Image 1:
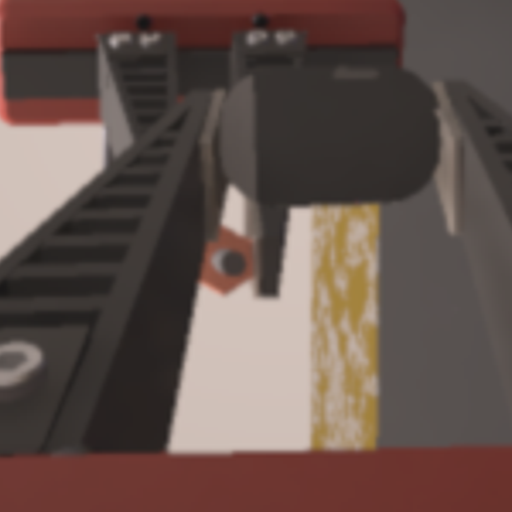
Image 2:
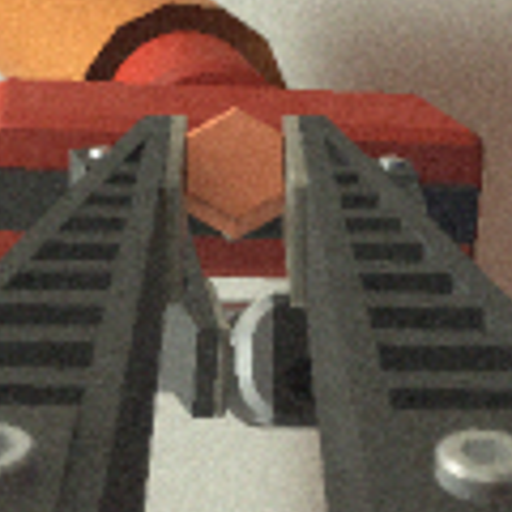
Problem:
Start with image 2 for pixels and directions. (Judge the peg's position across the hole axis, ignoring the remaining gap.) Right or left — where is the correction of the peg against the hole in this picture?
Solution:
Right
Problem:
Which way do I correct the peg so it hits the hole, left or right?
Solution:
right
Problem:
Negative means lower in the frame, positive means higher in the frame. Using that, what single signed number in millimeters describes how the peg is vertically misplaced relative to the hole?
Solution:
+23 mm
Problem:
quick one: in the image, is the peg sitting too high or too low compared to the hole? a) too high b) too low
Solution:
a
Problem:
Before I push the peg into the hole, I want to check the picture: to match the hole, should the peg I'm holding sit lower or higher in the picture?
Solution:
lower
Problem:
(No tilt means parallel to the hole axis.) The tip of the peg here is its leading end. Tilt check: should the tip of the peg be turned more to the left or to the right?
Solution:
left
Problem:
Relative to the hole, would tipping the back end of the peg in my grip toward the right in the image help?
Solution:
Yes
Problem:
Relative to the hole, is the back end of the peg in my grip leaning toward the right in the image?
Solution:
No
